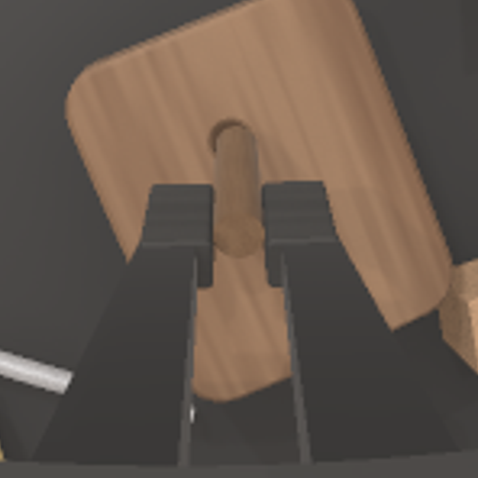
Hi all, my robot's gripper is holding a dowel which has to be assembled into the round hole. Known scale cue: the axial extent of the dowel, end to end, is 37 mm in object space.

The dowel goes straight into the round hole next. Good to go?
No. Tilt the dowel's rear end 7 degrees to the right and 12 degrees toward the top of the picture, pivoting on its tip. Move the dowel 0.7 mm toward the bottom of the picture. Then push it straight in.
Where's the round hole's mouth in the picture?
(231, 141)
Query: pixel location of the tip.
(236, 145)
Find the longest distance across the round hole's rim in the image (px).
40 px
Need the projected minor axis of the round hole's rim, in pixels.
39 px
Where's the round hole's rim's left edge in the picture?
(211, 142)
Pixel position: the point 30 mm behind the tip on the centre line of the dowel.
(238, 214)
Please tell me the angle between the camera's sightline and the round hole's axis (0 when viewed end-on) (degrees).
11 degrees
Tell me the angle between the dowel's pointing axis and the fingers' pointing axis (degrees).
0 degrees
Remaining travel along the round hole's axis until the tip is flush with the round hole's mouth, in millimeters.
Can't tell exactly when looking along the axis: roughly 1 to 20 mm. A look from the side would settle it.
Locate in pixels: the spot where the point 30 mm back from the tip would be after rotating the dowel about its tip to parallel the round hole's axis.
(262, 174)
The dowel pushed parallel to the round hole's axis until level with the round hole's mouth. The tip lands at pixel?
(230, 138)
